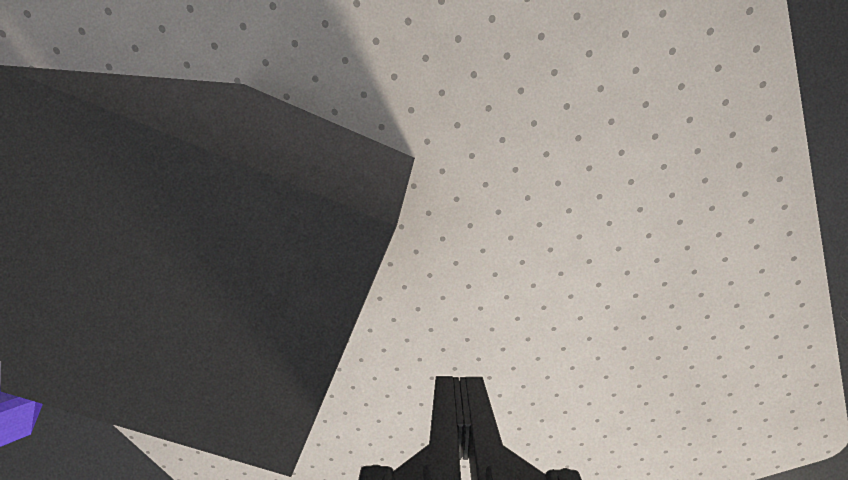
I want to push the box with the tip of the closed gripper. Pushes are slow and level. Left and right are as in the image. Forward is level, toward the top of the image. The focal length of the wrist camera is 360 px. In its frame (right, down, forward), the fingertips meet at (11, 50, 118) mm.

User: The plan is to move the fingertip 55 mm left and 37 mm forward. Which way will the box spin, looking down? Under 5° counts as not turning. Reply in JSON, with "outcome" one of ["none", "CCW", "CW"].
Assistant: {"outcome": "none"}

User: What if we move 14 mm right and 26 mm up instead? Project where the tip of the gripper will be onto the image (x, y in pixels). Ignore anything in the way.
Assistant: (519, 468)

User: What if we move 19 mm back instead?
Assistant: (456, 435)

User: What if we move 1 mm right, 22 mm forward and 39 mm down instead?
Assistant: (456, 278)

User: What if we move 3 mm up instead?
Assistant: (459, 399)

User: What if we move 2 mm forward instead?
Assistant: (458, 387)

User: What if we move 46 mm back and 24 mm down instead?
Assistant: (450, 433)

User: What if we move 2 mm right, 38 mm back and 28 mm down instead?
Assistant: (456, 412)
